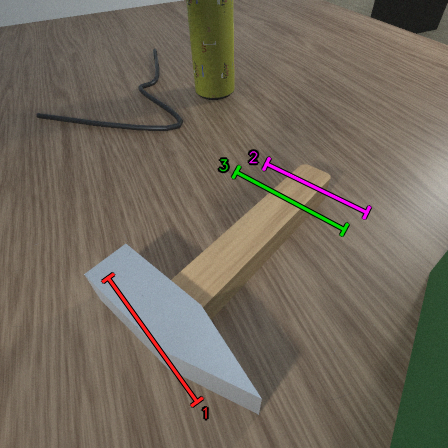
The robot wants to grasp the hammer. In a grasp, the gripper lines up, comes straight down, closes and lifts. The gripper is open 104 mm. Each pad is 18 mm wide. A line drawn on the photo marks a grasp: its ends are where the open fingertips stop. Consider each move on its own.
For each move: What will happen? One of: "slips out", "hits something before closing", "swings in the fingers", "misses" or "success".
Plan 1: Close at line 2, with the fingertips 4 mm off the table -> swings in the fingers
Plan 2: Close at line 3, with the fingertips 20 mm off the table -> swings in the fingers
